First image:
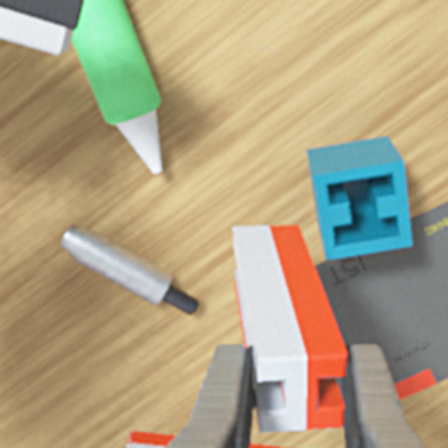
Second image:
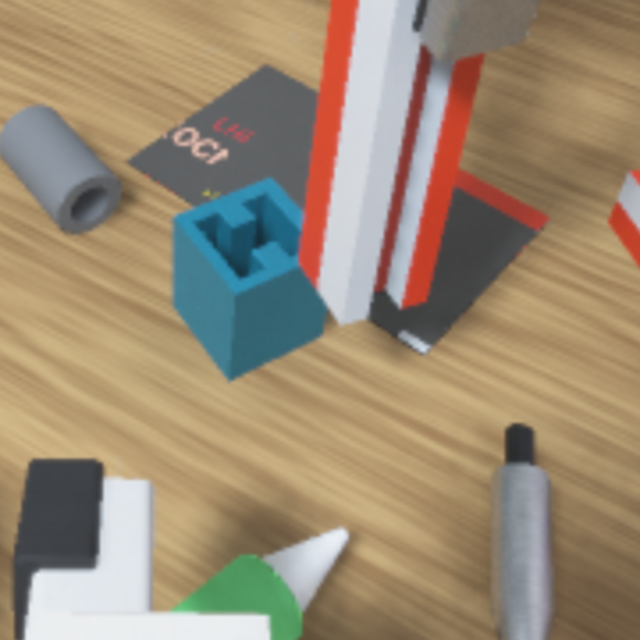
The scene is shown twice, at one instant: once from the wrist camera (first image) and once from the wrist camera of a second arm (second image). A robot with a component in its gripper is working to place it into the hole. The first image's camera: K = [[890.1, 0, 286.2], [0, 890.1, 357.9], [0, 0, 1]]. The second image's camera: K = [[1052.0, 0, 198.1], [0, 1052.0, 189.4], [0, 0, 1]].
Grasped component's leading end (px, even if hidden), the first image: (266, 255)
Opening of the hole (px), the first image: (363, 211)
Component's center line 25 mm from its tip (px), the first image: (277, 297)
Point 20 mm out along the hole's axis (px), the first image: (374, 237)
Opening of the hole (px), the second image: (254, 232)
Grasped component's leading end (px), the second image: (360, 284)
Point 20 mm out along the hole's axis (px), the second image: (261, 155)
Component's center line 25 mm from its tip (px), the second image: (380, 171)
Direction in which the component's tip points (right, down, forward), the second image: [-0.03, 0.77, 0.63]
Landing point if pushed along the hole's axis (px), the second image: (353, 317)
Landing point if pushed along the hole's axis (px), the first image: (265, 243)
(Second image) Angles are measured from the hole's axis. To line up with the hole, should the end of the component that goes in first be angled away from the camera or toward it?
away
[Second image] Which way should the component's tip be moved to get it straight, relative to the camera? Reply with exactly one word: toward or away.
away
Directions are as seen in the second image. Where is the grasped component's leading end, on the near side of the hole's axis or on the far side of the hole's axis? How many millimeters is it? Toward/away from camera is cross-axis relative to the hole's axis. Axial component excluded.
Near side, 17.4 mm
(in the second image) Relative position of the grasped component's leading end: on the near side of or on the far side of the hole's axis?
Near side
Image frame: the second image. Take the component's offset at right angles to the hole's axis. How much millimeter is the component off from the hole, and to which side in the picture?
20.4 mm to the right
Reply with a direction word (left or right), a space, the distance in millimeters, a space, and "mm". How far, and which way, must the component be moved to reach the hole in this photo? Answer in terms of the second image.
left 20.4 mm
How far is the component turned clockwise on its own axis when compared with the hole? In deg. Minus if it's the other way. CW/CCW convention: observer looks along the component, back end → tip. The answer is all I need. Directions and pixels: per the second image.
9
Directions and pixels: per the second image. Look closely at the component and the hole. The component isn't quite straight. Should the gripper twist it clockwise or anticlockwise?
anticlockwise
